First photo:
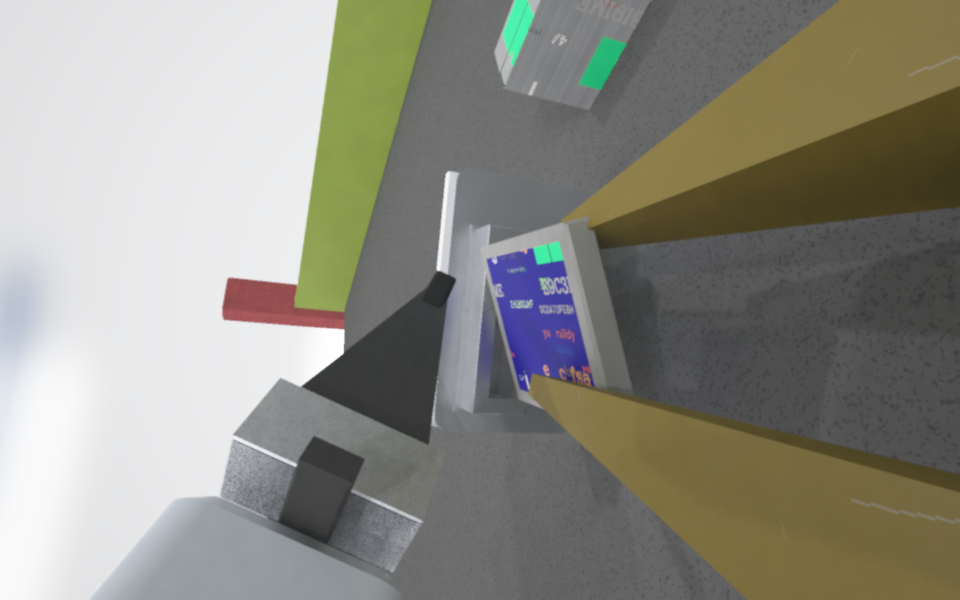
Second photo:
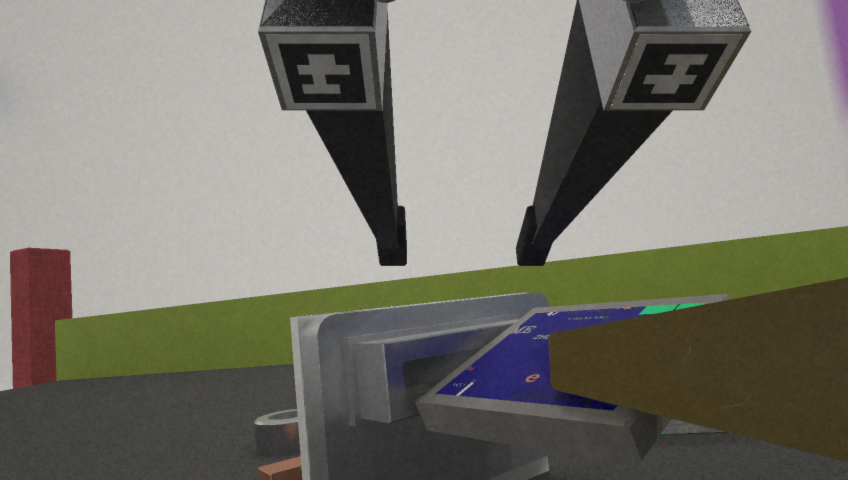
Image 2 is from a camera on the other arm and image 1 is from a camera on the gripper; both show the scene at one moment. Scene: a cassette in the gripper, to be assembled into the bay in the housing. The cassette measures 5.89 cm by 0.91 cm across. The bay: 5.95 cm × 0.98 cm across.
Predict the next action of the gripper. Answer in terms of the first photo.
Twist the cassette 21 degrees clockwise, as seen from its back end. Then guide it straight in.
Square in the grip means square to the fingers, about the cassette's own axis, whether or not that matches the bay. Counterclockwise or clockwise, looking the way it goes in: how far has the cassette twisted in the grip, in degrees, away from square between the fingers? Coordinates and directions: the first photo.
counterclockwise, 27 degrees
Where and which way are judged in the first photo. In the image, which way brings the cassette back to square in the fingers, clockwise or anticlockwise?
clockwise
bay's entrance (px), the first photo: (507, 320)
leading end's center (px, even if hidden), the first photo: (508, 321)
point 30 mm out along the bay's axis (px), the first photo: (542, 322)
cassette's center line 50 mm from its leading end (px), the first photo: (575, 324)
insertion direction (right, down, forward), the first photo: [-0.34, 0.02, 0.94]
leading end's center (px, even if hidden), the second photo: (483, 362)
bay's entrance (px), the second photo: (478, 363)
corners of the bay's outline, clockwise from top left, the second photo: (402, 361), (537, 336), (540, 364), (405, 396)
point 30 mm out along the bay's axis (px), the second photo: (554, 365)
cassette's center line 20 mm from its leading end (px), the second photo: (533, 364)
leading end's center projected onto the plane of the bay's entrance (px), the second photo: (478, 362)
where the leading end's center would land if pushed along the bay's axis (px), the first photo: (506, 320)
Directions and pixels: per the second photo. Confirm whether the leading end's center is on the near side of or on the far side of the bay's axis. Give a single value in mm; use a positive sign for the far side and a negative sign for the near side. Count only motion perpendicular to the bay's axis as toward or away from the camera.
-0.1
